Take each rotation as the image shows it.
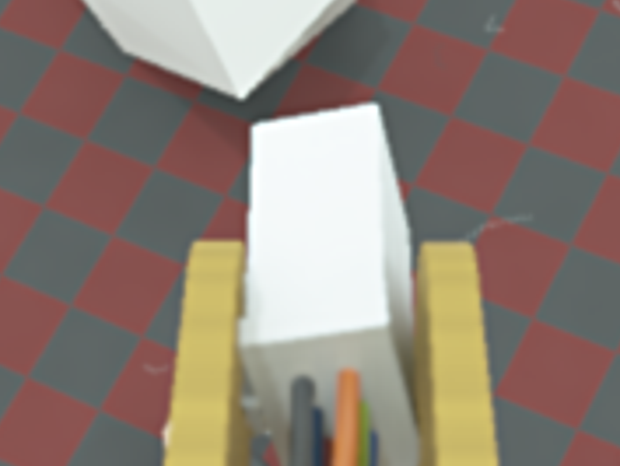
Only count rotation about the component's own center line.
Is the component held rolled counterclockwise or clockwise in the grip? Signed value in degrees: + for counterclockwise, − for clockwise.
12.4
